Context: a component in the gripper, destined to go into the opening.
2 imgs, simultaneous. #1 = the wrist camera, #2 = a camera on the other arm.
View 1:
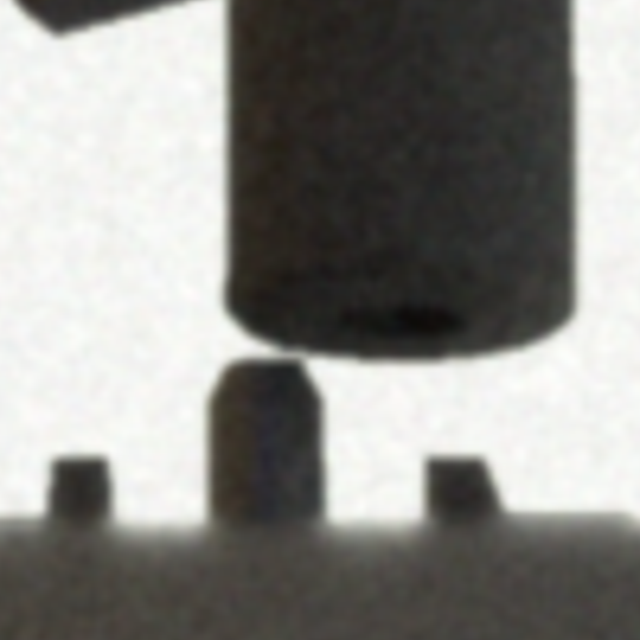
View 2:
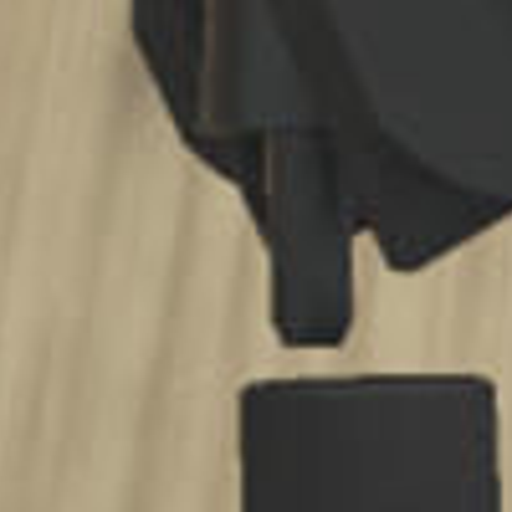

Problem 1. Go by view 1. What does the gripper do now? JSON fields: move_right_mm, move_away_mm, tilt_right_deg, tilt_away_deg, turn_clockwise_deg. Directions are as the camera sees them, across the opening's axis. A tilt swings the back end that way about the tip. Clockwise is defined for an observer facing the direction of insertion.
{"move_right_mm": 4.0, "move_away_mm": -0.3, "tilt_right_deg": -1, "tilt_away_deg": 0, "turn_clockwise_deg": 0}
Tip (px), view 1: x=264, y=365
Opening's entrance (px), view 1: x=400, y=322
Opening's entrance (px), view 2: x=366, y=379
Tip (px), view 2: x=312, y=347
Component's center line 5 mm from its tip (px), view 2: x=310, y=227
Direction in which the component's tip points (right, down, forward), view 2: [0.02, 0.99, -0.14]
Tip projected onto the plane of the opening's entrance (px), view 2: x=313, y=377
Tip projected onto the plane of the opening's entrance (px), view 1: x=265, y=324

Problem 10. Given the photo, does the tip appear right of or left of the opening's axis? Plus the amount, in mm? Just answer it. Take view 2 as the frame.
Left, 2 mm

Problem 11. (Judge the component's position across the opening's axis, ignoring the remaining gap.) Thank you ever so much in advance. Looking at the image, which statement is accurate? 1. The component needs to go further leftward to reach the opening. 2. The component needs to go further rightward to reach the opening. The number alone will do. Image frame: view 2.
2
